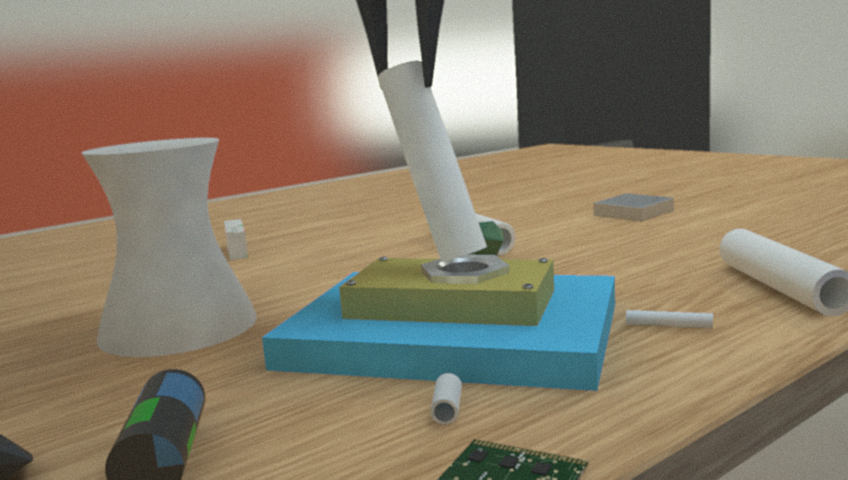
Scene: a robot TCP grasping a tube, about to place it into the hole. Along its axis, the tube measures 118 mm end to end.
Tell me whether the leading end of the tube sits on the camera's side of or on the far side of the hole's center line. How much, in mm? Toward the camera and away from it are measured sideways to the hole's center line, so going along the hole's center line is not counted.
Hard to tell from this view: somewhere between 6.0 mm to the camera's side and 4.0 mm to the far side. A closer look or another angle would help.
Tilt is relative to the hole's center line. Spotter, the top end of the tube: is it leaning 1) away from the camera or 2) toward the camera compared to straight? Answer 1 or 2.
1
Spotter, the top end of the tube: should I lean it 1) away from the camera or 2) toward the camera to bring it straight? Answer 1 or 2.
2
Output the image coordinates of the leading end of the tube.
(463, 254)
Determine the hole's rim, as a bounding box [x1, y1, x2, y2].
[439, 258, 489, 271]
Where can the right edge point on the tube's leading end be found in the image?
(486, 246)
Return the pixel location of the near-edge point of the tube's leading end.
(462, 255)
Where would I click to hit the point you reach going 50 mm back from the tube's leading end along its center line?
(436, 176)
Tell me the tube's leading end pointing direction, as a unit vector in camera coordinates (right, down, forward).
[0.33, 0.94, 0.00]
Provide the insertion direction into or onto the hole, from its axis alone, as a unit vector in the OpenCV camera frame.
[0.07, 0.97, 0.21]
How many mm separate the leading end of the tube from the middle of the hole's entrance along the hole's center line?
6.5 mm
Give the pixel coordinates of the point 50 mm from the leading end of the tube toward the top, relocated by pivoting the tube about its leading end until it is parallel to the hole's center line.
(458, 172)
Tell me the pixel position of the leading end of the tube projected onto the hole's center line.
(463, 254)
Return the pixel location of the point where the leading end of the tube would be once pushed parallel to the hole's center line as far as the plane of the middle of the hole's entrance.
(464, 264)
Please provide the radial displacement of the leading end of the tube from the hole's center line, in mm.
0.4 mm
